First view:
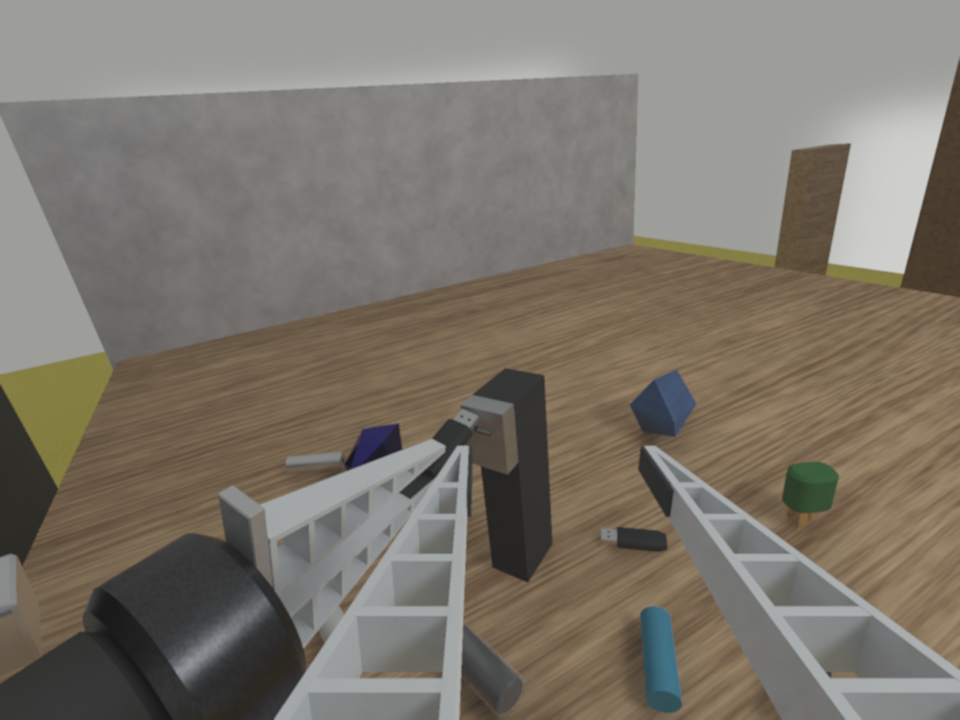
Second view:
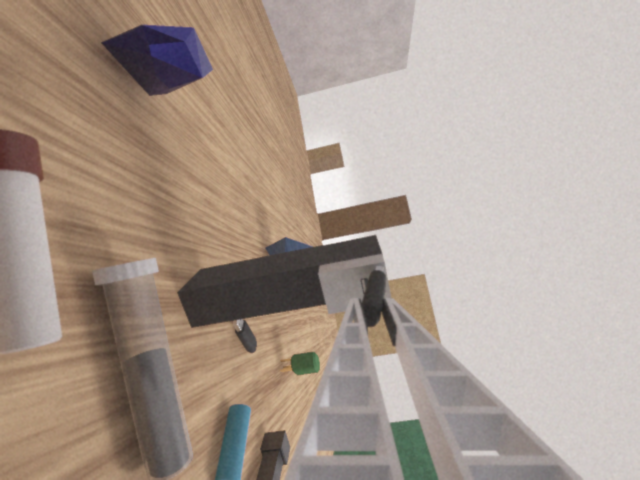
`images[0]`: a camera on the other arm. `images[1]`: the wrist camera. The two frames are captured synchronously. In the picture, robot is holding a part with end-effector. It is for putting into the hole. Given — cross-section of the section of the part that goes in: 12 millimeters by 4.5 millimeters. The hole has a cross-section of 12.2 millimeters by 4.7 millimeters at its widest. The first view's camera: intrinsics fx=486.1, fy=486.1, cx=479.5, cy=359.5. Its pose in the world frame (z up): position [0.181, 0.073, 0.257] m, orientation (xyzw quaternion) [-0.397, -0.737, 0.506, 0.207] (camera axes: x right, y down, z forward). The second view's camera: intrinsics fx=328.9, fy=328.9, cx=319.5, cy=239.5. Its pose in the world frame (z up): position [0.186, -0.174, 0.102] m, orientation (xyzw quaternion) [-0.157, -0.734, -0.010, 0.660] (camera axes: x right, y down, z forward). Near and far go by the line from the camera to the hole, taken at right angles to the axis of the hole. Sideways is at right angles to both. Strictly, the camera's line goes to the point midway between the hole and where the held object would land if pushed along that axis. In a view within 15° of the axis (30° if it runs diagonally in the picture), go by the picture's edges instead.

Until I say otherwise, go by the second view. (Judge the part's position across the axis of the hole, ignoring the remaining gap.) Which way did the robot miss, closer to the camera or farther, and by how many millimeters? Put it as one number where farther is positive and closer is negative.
-7 mm
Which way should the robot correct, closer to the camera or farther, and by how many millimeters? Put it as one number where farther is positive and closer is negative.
+7 mm
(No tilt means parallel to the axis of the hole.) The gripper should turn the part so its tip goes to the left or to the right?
So the tip goes to the left.
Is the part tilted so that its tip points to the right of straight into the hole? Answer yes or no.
yes
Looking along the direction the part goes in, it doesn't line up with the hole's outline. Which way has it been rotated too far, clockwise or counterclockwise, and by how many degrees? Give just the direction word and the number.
clockwise 13
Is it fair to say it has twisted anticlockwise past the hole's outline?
No
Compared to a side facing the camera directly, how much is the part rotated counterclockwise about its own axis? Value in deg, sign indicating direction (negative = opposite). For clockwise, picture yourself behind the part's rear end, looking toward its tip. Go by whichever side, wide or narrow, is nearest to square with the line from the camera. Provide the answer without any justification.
8
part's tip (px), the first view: [470, 414]
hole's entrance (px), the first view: [482, 430]
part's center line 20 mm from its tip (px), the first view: [452, 436]
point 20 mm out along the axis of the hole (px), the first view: [464, 447]
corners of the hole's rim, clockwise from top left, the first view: [473, 425], [490, 429], [491, 436], [474, 431]
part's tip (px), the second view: [379, 274]
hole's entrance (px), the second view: [365, 286]
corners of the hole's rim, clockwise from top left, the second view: [360, 278], [367, 277], [370, 294], [363, 295]
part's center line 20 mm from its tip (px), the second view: [376, 289]
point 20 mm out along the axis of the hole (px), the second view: [367, 302]
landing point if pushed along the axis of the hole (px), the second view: [379, 274]
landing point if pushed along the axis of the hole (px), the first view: [471, 414]
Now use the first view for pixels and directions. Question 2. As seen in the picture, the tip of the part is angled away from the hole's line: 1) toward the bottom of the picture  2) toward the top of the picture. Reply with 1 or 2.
2
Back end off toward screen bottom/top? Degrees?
Toward screen bottom, 8°
